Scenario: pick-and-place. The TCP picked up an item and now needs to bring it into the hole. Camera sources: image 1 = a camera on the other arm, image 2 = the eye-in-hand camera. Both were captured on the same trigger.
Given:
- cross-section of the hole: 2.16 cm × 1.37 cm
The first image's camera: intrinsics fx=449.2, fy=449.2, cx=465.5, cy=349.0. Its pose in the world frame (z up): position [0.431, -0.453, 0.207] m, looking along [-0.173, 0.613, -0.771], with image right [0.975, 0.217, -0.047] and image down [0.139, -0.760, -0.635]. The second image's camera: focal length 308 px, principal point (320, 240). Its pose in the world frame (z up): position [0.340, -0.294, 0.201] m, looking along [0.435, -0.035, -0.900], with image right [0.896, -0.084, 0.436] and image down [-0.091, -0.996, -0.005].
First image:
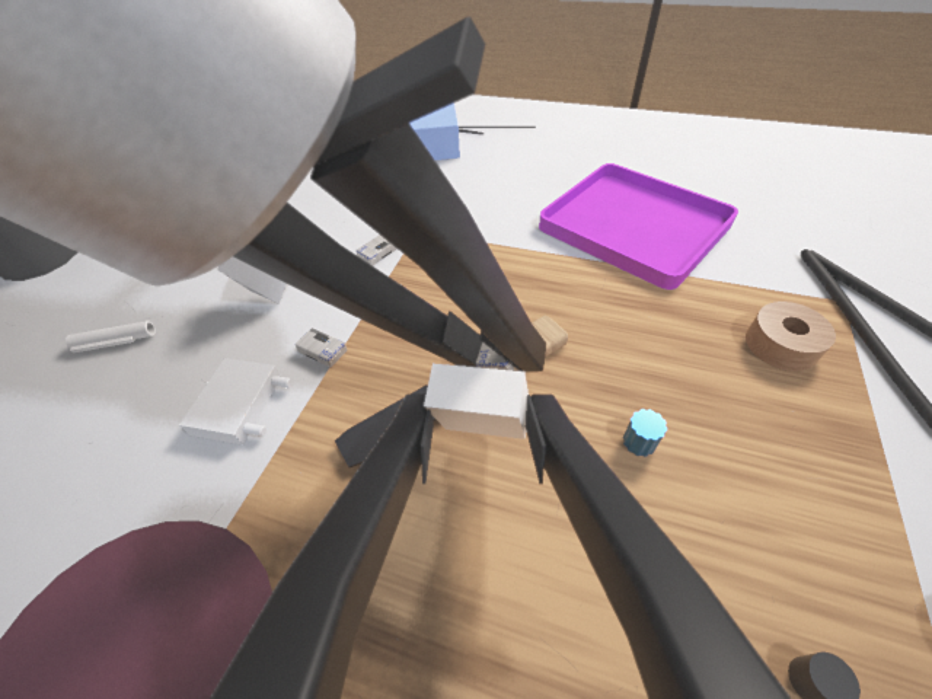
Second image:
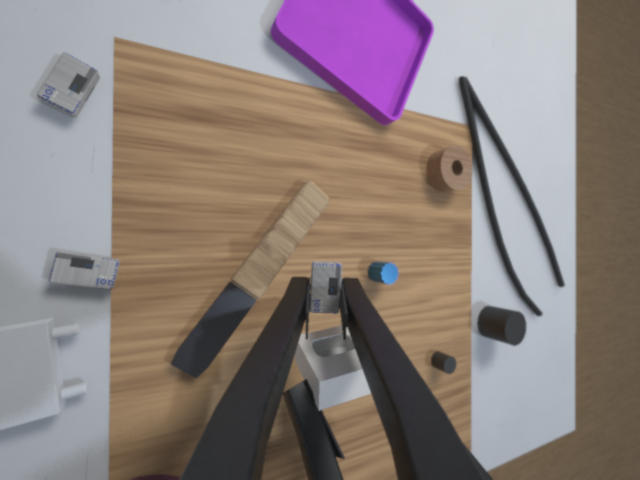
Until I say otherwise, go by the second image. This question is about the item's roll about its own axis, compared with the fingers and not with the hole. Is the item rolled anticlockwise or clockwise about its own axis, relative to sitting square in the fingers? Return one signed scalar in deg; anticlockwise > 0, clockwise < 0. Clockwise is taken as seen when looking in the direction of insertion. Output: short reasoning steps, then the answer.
Across its tip, its midline runs from (311, 310) to (337, 311)
Square in the fingers, that would run from (311, 310) to (337, 311)
So it's rolled about 0°
So: 0
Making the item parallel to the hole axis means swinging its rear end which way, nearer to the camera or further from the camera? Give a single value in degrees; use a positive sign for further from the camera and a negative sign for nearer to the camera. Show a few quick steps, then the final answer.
Tip at (324, 311)
20 mm back along its center line: (326, 275)
If it were straight, that would be at (324, 277)
The difference has a component of 2.9 px further from the camera
At about 0.81 px/mm, that's 2.9 / 0.81 = 3.6 mm
Its rear end leans asin(3.6 / 20) = 10° that way, so its tip points nearer to the camera
So: -10
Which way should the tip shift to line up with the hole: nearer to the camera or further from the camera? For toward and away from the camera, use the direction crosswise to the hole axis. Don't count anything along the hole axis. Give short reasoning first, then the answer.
The second image: tip at (324, 311), hole at (333, 344)
The first image: tip at (493, 369), hole at (485, 386)
Let g be the gap along the axis, d the offset away from the second image's camera, and s the offset to the right in the second image
s ≈ -5.6 mm
In the second image it looks 16.7 mm out along the axis: 0.8 g + 0.6 d + 0.01 s = 16.7
In the first image it looks 7.7 mm out along the axis: 0.96 g - 0.24 d + 0.17 s = 7.7
Solving: g = 12.0 mm, d = 11.9 mm
So: nearer
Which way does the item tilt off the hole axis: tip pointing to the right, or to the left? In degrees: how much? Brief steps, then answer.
Tip at (324, 311)
20 mm back along its center line: (326, 275)
If it were straight, that would be at (324, 277)
The difference has a component of 1.1 px to the right
At about 1.91 px/mm, that's 1.1 / 1.91 = 0.6 mm
Its rear end leans asin(0.6 / 20) = 2° that way, so its tip points to the left
So: left, 2 degrees
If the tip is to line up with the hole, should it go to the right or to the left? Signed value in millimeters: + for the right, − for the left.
5.6
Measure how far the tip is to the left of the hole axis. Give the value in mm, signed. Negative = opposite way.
5.6
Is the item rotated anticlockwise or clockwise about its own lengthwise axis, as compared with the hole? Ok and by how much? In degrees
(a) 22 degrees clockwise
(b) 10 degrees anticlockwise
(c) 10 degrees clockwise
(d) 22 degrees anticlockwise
a
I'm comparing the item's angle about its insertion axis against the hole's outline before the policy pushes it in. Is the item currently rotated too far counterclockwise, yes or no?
No.
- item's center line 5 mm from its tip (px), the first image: (496, 359)
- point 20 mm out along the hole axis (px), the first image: (492, 340)
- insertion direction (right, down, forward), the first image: [-0.16, 0.92, -0.36]
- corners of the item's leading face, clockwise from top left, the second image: (311, 308), (336, 309), (337, 313), (310, 312)
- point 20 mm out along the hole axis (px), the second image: (335, 310)
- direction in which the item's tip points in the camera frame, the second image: [-0.05, 0.99, 0.14]
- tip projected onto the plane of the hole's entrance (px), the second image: (323, 330)
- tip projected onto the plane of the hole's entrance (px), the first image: (489, 396)
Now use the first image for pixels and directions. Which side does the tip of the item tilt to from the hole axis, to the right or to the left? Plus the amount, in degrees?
left, 7 degrees
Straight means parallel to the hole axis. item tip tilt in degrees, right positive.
-7
